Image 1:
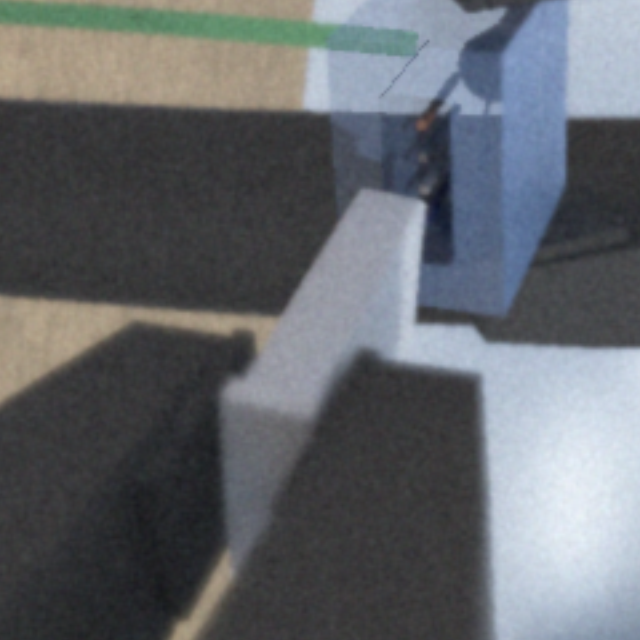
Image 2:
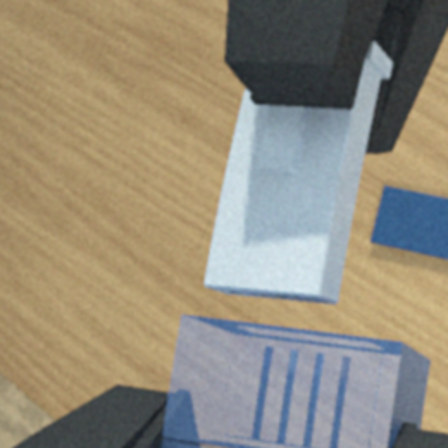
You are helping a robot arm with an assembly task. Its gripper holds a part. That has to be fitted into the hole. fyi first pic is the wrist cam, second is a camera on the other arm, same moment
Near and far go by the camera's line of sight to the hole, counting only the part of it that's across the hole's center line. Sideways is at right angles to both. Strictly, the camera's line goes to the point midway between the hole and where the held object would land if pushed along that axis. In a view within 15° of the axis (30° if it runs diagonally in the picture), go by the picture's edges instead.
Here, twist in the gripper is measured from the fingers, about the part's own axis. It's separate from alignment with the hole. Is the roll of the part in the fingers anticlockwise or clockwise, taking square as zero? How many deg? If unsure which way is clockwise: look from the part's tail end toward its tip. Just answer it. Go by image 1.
Clockwise, 6°
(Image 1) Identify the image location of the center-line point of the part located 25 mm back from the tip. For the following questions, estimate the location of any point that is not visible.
(286, 465)
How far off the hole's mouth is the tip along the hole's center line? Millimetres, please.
4 mm
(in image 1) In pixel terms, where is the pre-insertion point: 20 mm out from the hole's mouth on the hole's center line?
(331, 315)
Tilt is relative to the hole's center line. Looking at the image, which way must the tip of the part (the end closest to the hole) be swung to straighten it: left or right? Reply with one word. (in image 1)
right
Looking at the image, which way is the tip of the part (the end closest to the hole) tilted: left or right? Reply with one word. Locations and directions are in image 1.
left
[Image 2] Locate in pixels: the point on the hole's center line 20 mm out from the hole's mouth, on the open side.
(343, 159)
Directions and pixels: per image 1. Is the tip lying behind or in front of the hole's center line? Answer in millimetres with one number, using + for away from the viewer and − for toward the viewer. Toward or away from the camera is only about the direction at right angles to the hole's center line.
6
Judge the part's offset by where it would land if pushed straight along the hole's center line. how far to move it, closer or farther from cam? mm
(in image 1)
closer, 6 mm
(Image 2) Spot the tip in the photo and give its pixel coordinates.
(269, 295)
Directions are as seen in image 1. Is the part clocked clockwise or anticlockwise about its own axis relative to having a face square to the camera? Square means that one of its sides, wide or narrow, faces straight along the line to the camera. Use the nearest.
Anticlockwise
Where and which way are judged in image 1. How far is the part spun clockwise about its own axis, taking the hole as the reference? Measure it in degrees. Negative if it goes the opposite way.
8
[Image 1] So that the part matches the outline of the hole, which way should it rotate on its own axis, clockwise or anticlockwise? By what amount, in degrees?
Anticlockwise, 8°
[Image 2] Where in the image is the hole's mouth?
(309, 337)
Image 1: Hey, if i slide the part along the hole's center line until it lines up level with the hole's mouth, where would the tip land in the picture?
(402, 245)
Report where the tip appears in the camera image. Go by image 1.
(387, 270)
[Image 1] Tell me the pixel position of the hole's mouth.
(417, 182)
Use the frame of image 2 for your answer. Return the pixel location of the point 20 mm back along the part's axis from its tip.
(302, 123)
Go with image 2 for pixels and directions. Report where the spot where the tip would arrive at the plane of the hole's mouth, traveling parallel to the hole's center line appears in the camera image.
(263, 333)
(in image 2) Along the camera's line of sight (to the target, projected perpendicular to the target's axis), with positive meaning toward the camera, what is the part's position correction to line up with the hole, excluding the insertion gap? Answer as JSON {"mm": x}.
{"mm": 4}
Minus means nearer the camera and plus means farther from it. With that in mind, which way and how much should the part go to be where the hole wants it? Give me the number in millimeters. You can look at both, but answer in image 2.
-4 mm
